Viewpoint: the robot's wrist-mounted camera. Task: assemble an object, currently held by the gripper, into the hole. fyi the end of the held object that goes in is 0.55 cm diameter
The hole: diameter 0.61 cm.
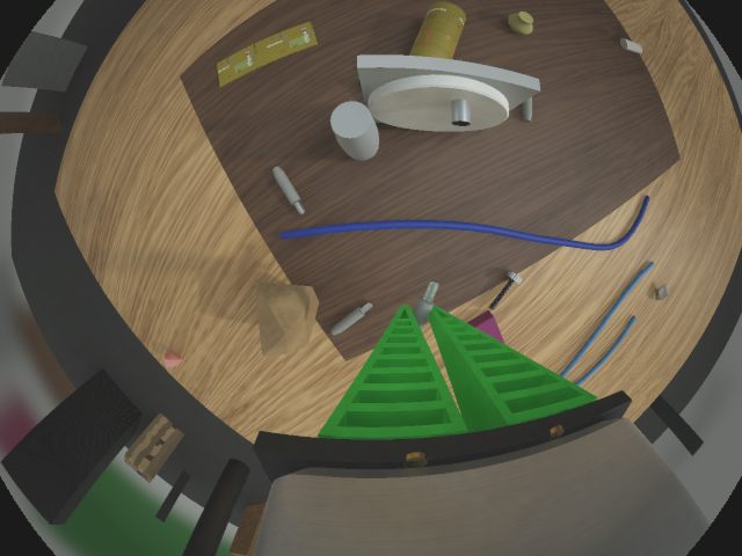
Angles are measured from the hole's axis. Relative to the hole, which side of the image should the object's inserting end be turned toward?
Left

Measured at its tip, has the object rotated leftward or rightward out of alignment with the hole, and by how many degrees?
Rightward, 18°

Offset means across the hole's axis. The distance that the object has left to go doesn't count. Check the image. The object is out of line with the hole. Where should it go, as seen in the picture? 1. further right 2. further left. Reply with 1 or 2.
1

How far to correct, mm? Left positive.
-10.3 mm

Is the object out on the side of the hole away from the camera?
No

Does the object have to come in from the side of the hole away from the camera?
No
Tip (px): (434, 281)
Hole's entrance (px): (461, 123)
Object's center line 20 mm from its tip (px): (419, 315)
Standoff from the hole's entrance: 80.4 mm
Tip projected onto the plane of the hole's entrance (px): (439, 115)
